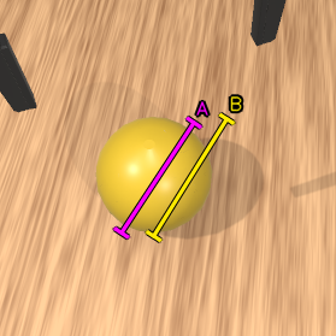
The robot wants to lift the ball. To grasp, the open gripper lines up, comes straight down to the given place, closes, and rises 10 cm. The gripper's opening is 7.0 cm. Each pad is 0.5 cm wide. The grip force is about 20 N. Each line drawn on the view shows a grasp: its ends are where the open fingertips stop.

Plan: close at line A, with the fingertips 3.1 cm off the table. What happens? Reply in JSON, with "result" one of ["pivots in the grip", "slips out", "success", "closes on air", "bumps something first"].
{"result": "success"}
